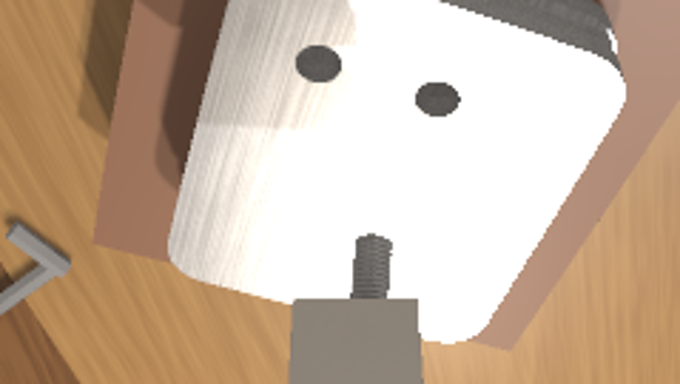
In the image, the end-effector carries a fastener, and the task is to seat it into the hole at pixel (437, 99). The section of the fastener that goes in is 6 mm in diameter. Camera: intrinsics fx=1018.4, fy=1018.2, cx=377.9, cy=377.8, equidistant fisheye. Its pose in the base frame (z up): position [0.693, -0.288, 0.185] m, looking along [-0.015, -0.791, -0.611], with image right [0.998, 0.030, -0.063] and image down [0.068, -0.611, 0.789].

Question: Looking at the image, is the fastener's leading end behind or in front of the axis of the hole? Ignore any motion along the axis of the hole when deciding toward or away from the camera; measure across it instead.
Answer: behind

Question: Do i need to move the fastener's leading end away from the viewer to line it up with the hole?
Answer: no

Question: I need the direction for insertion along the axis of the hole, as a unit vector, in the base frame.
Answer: [0.00, 0.00, -1.00]

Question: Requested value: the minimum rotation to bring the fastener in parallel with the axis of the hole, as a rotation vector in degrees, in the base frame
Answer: [-17, 0, 0]

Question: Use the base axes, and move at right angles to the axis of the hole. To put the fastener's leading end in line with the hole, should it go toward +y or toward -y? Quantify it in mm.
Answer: +y, 8.9 mm

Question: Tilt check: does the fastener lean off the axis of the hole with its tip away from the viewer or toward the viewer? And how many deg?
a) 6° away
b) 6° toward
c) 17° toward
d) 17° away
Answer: c

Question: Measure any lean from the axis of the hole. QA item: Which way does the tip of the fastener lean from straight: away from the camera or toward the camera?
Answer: The tip leans 17° toward the camera.

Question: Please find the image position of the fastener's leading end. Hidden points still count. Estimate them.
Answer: (374, 242)

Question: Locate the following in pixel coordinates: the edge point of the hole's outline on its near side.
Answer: (439, 80)

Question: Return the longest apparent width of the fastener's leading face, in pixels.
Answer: 38 px

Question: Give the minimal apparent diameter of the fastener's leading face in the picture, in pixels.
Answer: 17 px

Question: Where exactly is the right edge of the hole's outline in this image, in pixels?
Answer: (460, 101)

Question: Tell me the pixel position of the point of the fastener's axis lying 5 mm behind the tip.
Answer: (371, 271)

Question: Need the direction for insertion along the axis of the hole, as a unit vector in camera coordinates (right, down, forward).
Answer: [0.06, -0.79, 0.61]

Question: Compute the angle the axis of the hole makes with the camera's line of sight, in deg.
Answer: 36°

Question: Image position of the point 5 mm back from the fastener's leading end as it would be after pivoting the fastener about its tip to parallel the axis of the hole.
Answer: (371, 265)

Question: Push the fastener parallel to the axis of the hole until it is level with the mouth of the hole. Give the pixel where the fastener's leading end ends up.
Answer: (383, 137)
